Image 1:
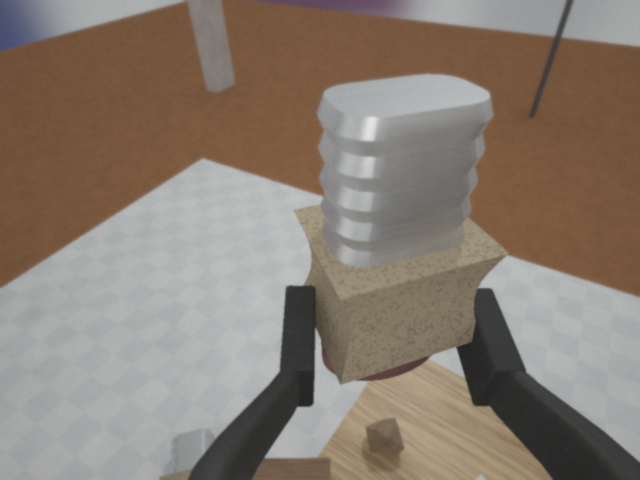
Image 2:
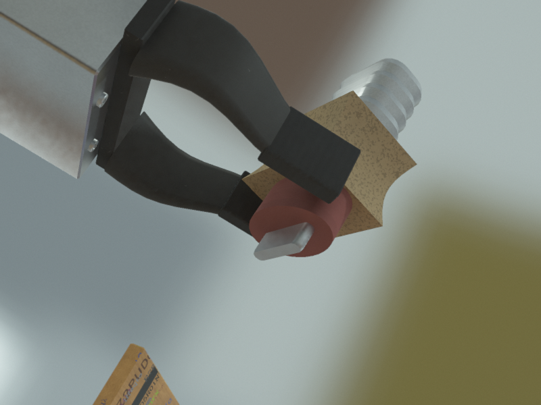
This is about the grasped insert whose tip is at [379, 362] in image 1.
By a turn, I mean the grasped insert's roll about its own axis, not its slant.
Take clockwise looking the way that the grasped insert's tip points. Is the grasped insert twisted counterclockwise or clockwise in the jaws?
Counterclockwise
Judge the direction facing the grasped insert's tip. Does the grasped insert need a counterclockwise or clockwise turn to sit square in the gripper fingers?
Counterclockwise
